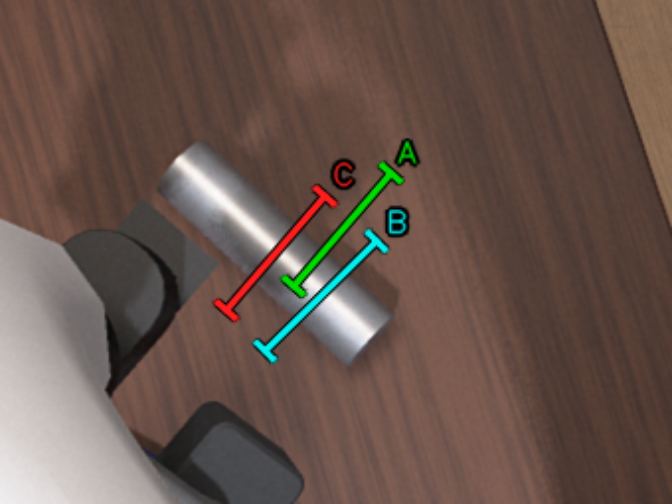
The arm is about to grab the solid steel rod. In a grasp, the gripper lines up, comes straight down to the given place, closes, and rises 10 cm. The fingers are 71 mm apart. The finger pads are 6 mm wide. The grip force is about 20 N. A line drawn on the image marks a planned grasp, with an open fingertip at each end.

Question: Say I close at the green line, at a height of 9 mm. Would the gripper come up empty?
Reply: Yes.
